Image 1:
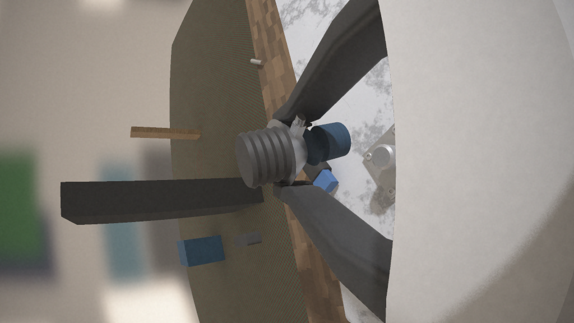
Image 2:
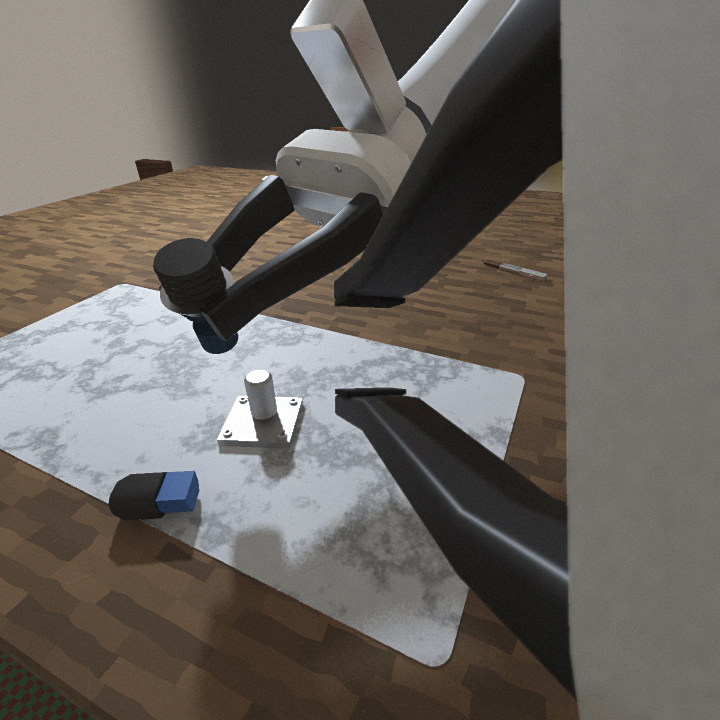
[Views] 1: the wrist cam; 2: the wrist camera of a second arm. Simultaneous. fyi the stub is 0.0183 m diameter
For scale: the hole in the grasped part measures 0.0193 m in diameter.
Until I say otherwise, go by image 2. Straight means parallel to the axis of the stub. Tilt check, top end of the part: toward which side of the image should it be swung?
Right
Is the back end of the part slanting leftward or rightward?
It slants leftward.
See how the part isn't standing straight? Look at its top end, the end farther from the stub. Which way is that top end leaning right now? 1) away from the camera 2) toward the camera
2
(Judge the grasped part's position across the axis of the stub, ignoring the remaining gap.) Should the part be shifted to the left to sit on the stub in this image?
No
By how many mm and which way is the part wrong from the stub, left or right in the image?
17.8 mm left
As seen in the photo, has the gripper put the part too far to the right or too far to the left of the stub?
It has put it too far to the left.
